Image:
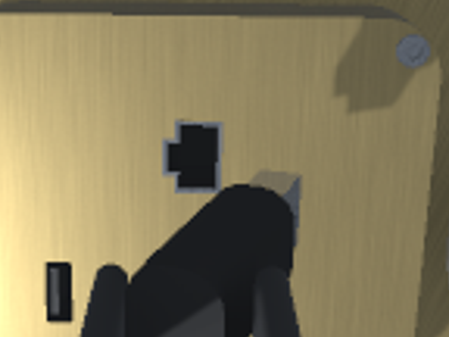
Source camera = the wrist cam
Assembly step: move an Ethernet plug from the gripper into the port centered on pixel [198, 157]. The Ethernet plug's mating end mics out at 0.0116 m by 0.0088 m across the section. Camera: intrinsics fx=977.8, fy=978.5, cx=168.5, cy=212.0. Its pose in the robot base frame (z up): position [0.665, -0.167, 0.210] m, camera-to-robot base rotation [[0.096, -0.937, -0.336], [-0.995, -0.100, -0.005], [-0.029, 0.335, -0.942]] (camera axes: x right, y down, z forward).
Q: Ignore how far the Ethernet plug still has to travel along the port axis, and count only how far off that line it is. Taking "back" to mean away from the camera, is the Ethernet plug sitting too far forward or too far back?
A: too far back
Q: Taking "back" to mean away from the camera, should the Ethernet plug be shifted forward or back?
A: forward
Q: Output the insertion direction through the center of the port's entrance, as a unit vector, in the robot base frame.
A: [0.00, 0.00, -1.00]
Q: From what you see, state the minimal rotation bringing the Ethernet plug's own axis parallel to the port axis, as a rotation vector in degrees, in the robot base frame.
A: [20, 3, 0]
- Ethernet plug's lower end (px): (279, 206)
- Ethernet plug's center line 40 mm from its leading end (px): (191, 309)
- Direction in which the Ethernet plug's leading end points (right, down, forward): [0.37, -0.32, 0.87]
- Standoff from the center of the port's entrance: 24.3 mm
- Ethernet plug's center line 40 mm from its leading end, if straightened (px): (305, 315)
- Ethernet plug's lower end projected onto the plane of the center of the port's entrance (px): (269, 162)
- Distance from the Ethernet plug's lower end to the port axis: 13.0 mm
